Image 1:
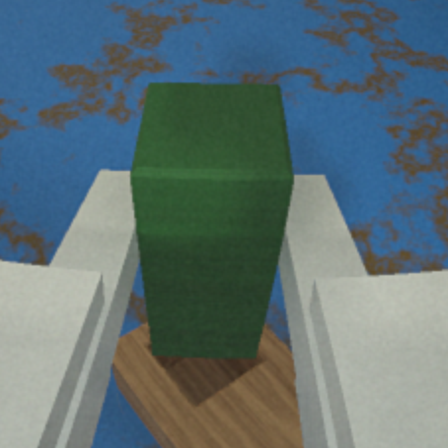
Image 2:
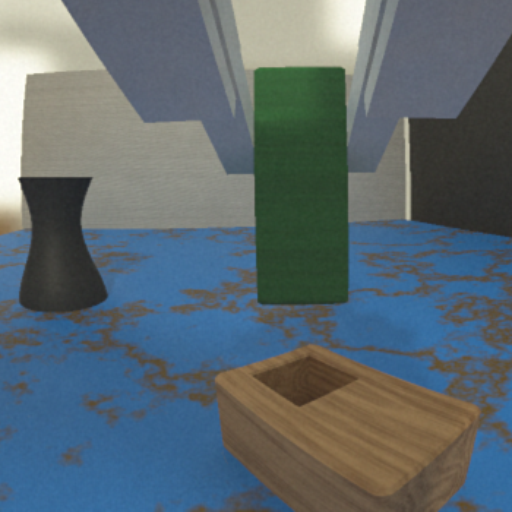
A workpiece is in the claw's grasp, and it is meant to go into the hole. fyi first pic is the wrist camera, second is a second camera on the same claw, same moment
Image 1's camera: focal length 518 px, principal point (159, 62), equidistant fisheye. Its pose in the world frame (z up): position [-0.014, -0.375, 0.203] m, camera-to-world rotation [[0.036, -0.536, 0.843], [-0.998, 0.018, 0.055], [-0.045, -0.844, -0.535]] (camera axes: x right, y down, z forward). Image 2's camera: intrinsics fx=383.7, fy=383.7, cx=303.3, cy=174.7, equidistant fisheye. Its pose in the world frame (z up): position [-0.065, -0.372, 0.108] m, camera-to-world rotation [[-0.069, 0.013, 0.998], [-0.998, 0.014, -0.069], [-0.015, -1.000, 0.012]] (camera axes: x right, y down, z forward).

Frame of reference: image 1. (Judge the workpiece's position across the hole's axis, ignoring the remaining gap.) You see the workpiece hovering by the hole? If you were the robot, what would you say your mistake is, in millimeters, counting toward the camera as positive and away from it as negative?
+5 mm

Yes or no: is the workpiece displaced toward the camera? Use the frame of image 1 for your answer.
Yes
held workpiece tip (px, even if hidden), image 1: (206, 317)
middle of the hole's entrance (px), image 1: (204, 353)
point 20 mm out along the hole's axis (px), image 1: (206, 327)
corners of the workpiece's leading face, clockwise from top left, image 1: (166, 280), (250, 282), (250, 356), (157, 353)
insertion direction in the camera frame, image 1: [0.04, 0.84, 0.53]
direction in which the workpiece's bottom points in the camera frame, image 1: [0.04, 0.84, 0.53]
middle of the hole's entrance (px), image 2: (304, 376)
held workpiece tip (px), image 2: (302, 292)
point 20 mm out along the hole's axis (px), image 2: (304, 329)
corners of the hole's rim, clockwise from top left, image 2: (251, 373), (309, 353), (359, 376), (299, 405)
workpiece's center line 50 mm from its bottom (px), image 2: (300, 144)
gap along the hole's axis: 35 mm
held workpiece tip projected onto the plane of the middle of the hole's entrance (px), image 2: (304, 382)
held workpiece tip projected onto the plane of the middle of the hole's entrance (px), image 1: (203, 365)
